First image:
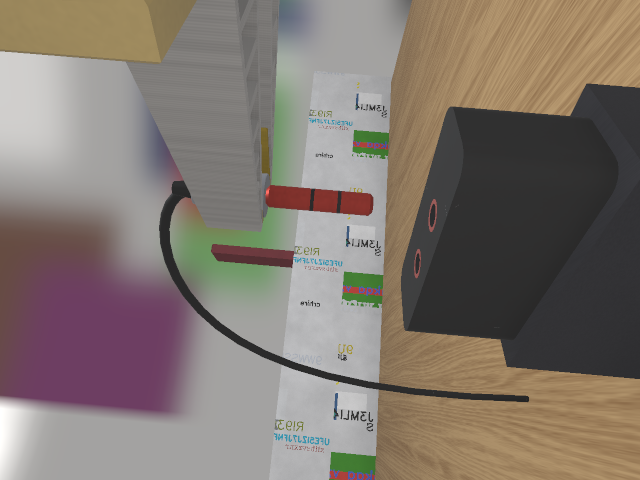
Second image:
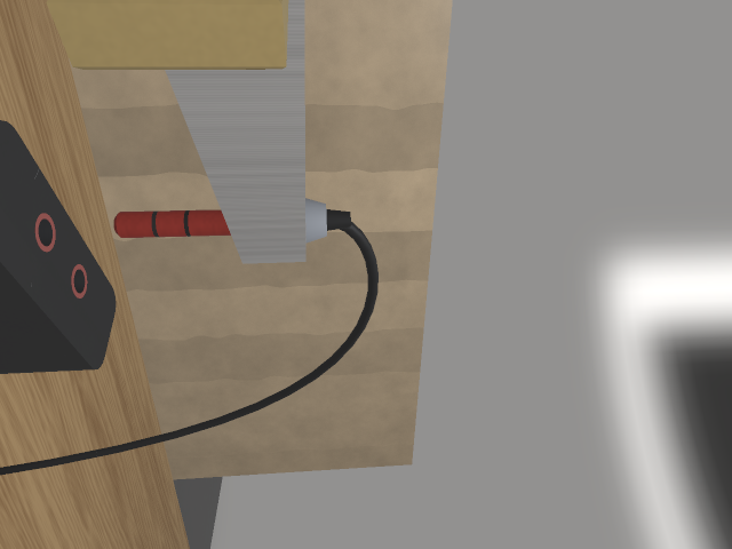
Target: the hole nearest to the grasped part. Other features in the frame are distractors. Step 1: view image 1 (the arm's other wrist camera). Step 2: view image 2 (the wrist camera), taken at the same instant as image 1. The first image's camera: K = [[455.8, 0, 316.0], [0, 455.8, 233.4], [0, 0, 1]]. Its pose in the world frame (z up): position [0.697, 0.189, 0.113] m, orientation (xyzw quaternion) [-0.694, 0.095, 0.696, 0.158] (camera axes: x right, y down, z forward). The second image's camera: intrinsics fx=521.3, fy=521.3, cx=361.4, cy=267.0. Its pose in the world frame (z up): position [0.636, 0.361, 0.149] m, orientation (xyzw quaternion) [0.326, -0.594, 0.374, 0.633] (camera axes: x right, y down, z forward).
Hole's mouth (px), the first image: [432, 215]
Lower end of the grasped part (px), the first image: [372, 205]
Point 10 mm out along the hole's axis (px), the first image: [397, 212]
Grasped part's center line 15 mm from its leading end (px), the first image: [319, 200]
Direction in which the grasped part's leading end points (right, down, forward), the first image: [1.00, 0.09, -0.02]
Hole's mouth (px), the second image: [45, 232]
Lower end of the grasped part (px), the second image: [117, 225]
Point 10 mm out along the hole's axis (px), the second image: [88, 231]
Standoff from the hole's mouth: 17 mm
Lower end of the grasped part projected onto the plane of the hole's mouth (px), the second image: [41, 226]
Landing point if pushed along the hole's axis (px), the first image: [434, 210]

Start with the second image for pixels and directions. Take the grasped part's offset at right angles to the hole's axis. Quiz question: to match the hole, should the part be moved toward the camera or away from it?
Away from it

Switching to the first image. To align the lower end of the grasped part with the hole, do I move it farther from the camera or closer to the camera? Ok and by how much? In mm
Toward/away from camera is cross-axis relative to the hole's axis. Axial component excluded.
1 mm farther
